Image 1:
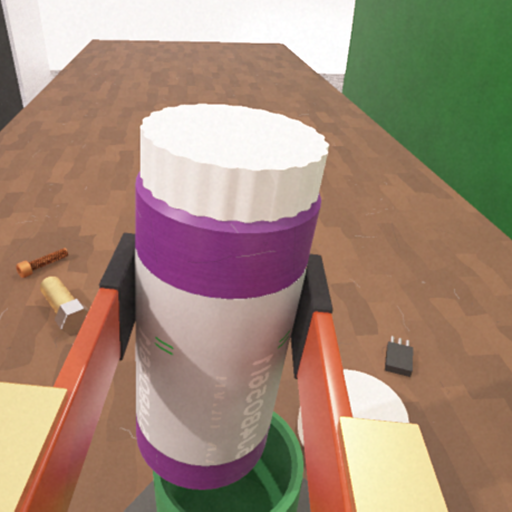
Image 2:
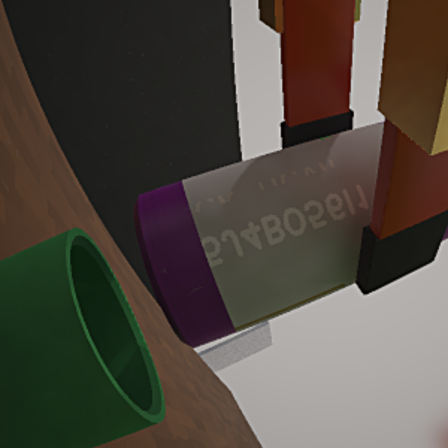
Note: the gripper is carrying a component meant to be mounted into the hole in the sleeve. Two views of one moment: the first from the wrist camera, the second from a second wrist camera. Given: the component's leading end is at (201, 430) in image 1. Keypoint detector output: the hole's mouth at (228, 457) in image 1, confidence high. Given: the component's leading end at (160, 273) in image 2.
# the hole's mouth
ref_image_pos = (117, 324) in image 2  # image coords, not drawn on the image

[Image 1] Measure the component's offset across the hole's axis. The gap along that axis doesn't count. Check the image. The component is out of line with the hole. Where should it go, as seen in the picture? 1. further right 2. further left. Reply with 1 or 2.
1
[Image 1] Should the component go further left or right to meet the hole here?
right
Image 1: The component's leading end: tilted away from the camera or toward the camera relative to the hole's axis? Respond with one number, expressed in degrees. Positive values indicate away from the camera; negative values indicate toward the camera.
0
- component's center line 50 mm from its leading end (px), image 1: (213, 326)
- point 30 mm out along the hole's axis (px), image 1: (230, 405)
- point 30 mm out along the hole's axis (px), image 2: (212, 284)
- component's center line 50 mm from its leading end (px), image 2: (315, 218)
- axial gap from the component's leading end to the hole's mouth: 17 mm
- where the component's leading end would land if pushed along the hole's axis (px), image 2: (109, 295)
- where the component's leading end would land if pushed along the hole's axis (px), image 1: (202, 458)
